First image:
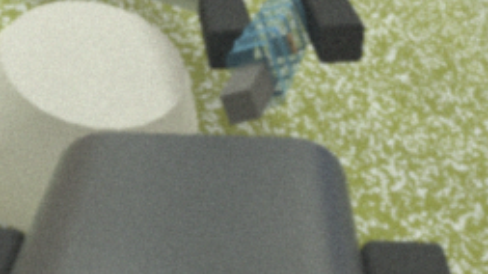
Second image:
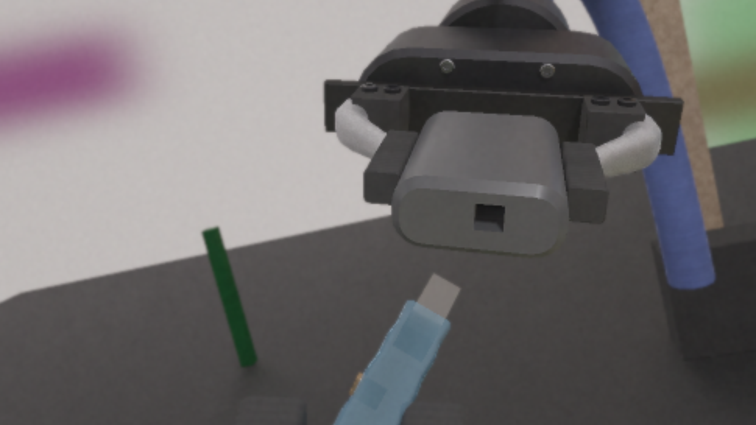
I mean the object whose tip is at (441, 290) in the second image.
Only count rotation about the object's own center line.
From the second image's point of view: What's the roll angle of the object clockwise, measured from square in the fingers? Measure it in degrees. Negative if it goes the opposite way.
19
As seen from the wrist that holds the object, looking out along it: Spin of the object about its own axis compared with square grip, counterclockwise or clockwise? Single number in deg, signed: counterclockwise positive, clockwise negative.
-19
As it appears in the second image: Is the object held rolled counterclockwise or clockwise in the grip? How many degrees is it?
19 degrees clockwise
